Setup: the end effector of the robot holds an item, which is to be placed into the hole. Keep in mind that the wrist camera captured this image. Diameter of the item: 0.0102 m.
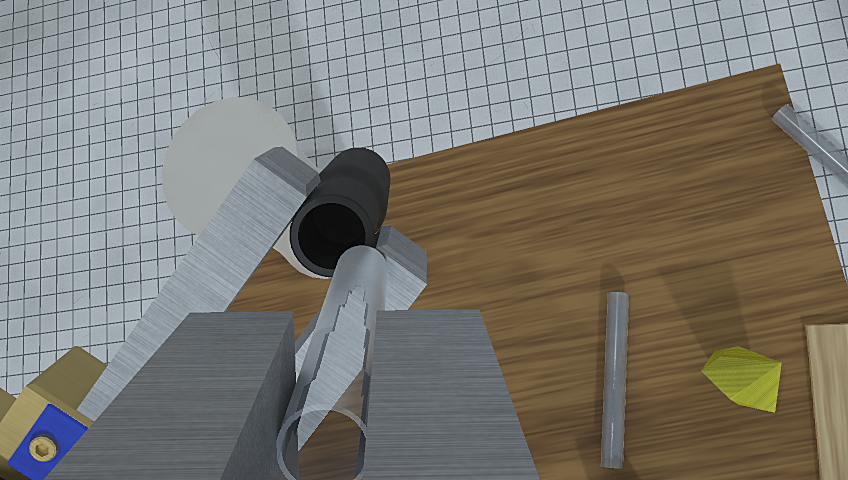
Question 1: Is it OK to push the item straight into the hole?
No. Move the item 6.0 mm left and 6.5 mm up in the image. Then slide it straight in.

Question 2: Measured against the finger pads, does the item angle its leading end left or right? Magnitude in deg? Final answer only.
0 deg

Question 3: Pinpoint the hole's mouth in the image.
[331, 236]

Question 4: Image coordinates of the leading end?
[362, 270]

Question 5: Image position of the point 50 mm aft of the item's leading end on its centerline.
[345, 352]

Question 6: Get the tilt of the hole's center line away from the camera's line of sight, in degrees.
11 deg

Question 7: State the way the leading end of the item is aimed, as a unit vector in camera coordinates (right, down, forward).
[-0.02, -0.19, 0.98]

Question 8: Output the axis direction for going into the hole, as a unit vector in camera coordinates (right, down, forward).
[-0.02, -0.17, 0.98]

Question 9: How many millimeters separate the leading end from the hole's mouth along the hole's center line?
Hard to tell when looking along the axis: about 0 to 7 mm. A look from the side would help.

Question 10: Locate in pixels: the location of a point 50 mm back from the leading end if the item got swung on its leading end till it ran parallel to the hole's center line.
[346, 345]

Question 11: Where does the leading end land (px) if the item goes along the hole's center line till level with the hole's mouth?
[362, 268]
